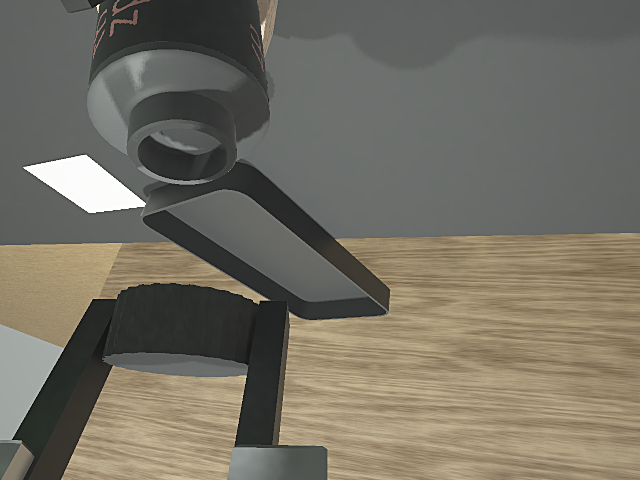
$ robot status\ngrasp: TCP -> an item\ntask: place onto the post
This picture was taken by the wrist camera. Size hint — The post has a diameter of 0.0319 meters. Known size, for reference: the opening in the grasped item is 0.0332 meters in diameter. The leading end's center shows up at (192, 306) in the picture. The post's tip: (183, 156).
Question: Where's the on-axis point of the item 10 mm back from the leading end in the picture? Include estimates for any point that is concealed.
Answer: (186, 343)
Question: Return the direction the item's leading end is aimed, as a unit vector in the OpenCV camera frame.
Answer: [0.03, -0.89, 0.45]
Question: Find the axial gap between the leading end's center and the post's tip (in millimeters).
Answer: 45 mm
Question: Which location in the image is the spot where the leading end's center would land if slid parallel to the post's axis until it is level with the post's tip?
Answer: (191, 169)
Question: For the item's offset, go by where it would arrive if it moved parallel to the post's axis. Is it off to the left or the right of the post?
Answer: right
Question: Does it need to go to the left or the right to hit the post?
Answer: left
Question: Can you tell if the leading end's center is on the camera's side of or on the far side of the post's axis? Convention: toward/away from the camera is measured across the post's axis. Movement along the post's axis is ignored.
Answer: Far side
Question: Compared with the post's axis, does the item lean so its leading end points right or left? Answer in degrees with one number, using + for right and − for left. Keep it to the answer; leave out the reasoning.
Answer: 9
